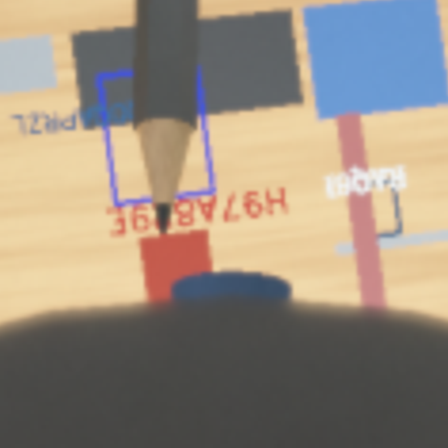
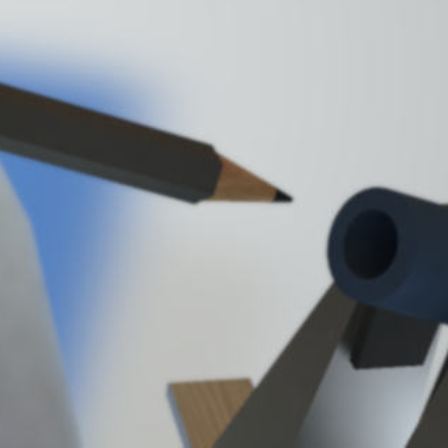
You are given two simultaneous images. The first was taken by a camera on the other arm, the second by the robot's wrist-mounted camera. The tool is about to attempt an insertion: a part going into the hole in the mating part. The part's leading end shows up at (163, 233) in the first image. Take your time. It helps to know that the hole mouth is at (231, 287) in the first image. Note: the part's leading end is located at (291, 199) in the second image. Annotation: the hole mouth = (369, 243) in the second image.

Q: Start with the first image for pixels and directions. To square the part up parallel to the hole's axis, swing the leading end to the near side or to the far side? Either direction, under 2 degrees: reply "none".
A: none
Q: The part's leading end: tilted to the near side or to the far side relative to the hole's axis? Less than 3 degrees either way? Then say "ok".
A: ok
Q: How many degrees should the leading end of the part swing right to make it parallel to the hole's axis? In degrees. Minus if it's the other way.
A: 0
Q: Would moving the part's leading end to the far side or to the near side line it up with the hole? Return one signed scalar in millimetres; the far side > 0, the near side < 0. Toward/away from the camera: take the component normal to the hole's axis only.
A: 2.0
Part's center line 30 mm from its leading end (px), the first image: (166, 22)
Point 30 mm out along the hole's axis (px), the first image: (231, 74)
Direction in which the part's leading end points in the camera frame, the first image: [0.00, 0.96, -0.28]
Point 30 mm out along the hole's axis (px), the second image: (173, 189)
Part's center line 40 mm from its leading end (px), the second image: (36, 127)
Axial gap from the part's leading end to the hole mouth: 6.7 mm
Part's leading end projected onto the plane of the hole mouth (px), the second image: (330, 210)
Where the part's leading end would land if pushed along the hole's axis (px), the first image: (162, 282)
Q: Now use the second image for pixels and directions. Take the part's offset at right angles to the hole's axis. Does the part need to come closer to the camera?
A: Yes.
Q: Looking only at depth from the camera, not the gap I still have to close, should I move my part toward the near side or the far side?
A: Toward the near side.
